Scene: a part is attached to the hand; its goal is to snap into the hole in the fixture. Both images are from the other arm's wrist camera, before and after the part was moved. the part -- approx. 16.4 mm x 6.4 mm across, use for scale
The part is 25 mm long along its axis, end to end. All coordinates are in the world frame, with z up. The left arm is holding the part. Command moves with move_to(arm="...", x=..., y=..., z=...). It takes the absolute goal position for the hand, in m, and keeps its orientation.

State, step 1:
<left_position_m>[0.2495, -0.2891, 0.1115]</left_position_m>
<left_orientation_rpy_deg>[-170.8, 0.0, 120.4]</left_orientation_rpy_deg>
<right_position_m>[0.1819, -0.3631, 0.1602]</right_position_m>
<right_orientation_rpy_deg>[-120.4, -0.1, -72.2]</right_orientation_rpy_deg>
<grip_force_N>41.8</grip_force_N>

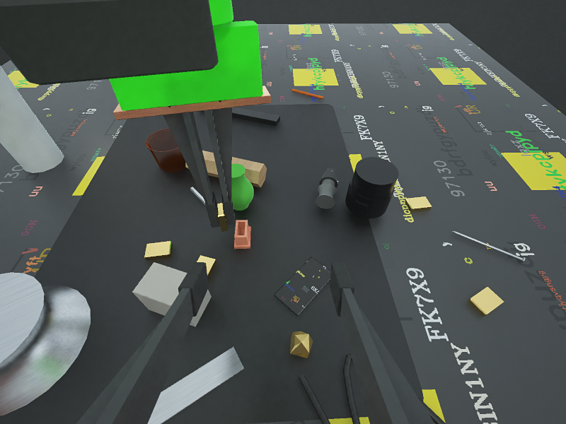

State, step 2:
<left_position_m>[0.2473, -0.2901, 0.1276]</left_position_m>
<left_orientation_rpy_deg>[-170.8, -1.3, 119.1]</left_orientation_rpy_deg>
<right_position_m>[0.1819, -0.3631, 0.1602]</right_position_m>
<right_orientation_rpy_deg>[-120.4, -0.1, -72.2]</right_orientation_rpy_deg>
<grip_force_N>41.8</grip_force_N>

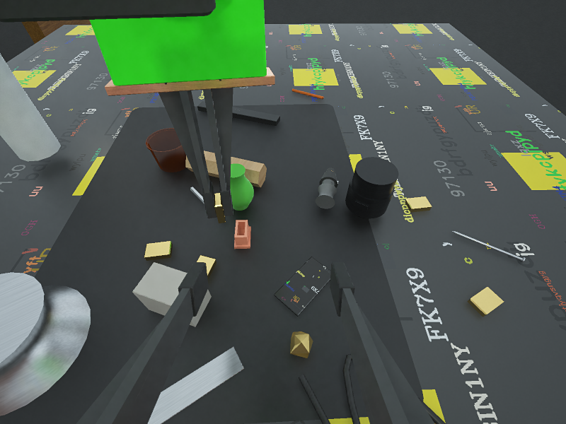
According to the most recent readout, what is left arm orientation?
[-170.8, -1.3, 119.1]
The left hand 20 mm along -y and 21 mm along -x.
move_to(arm="left", x=0.2263, y=-0.3101, z=0.1276)
